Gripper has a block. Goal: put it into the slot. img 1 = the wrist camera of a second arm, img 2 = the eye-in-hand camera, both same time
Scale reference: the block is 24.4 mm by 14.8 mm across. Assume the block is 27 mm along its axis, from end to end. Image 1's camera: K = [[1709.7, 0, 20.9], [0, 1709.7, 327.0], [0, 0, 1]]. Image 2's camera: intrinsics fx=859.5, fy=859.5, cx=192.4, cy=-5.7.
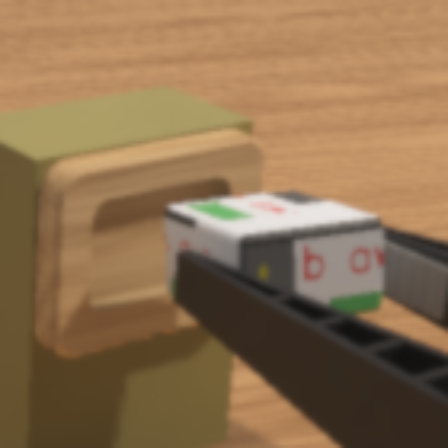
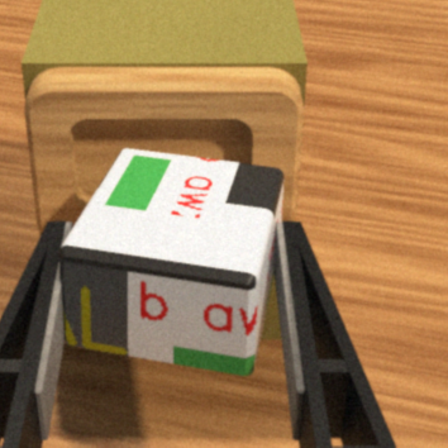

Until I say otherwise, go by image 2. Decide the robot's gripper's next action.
Swing the block's rear end 13 deg right and 9 deg away from the camera, pivoting on its leading end. Move the block 0.0061 m left and 0.0027 m away from the camera. Then push it straight in.
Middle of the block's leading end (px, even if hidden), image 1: (231, 241)
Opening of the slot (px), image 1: (161, 242)
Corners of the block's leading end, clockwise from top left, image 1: (167, 210), (292, 194), (292, 271), (169, 289)
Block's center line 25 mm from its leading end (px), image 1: (309, 273)
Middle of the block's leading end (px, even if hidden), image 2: (200, 199)
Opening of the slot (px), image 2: (161, 168)
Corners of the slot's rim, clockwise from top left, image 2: (67, 118), (253, 118), (250, 214), (75, 214)
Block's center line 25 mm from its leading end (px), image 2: (157, 307)
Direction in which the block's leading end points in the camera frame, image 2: [0.22, -0.30, 0.93]
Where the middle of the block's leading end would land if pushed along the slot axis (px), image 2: (200, 155)
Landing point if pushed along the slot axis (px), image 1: (191, 222)
